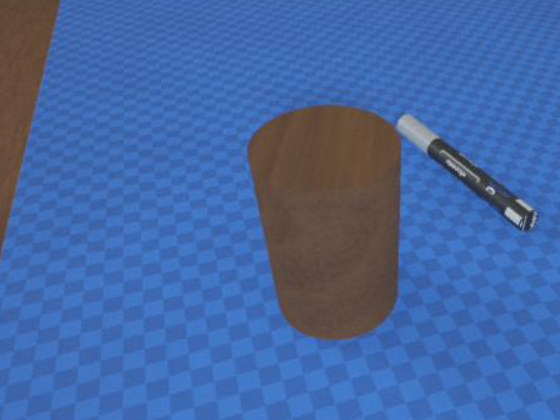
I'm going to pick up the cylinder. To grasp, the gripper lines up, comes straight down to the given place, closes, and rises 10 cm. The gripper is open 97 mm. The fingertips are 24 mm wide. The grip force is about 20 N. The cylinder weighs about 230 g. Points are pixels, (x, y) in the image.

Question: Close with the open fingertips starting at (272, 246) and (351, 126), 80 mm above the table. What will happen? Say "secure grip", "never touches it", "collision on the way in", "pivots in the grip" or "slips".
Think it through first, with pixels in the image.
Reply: Way in: clear.
The fingers overlap it by 21 mm from their tips.
Width at the pads: 68 mm
Once gripped, the pads press on it head-on.
Weight: about 230 g
Center of mass: (332, 226), 5 mm horizontally from the middle of where it's gripped
The pads can hold that.
Answer: secure grip
